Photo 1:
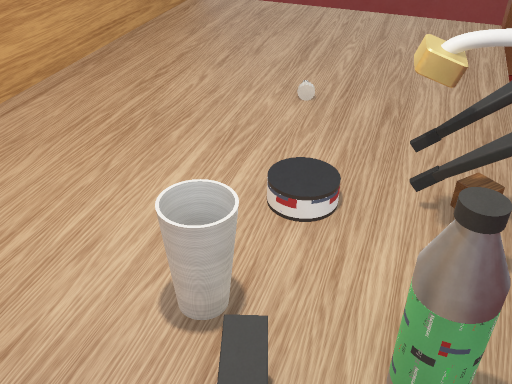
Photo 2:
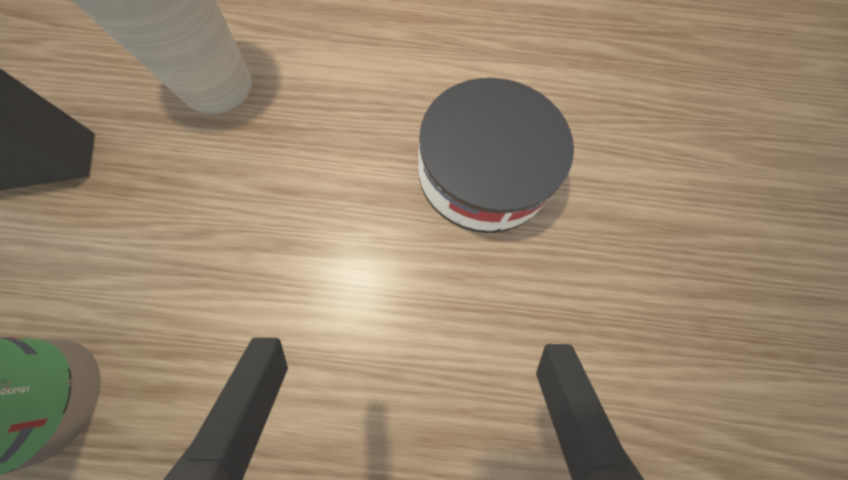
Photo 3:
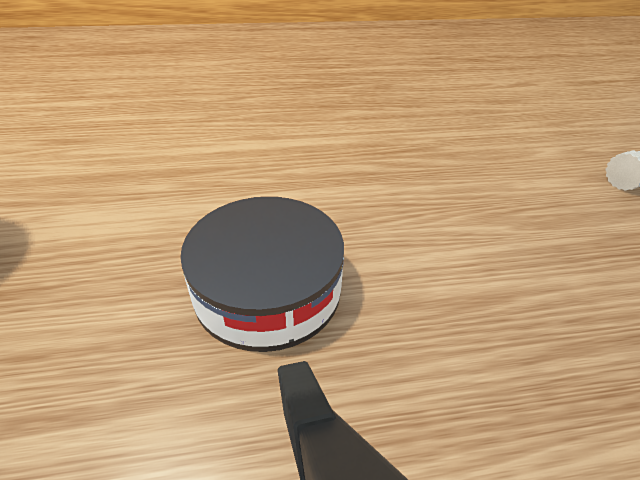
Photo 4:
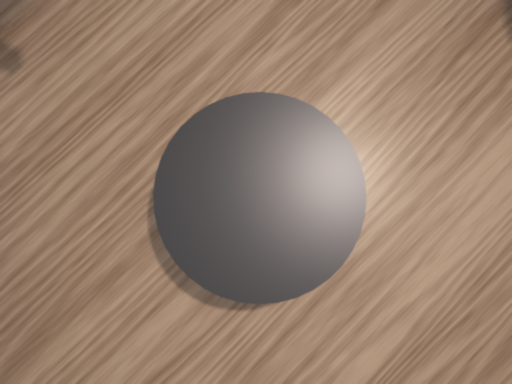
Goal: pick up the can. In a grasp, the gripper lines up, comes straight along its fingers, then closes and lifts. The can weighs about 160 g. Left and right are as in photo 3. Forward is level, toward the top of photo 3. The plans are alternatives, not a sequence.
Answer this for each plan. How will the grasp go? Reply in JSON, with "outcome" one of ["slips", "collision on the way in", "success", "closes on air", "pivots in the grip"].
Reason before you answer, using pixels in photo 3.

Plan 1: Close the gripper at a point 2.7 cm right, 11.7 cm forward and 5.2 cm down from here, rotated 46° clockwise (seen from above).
Open fingertips: (237, 216) and (346, 266)
Their height above the table: 4.1 cm
Way in: clear.
Between the pads: nothing. They close 0.3 cm to the side of it.
Answer: {"outcome": "closes on air"}

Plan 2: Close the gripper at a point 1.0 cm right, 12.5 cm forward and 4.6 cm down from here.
Open fingertips: (188, 229) and (319, 211)
Their height above the table: 4.7 cm
Way in: clear.
Between the pads: nothing. They close 1.0 cm to the side of it.
Answer: {"outcome": "closes on air"}
